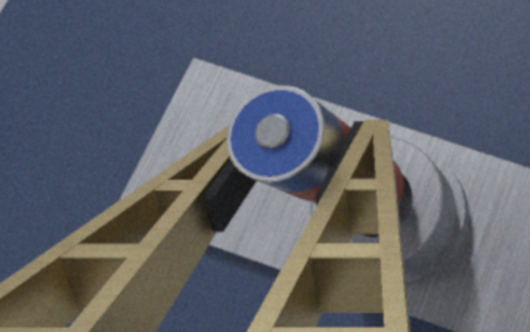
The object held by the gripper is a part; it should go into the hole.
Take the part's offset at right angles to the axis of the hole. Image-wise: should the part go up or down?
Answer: Down
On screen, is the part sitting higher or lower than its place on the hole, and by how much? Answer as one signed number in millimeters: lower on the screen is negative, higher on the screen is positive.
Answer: +1.4 mm
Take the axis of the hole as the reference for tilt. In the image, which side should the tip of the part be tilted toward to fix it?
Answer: Left
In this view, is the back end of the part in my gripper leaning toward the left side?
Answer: Yes
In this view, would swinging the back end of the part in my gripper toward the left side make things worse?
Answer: Yes
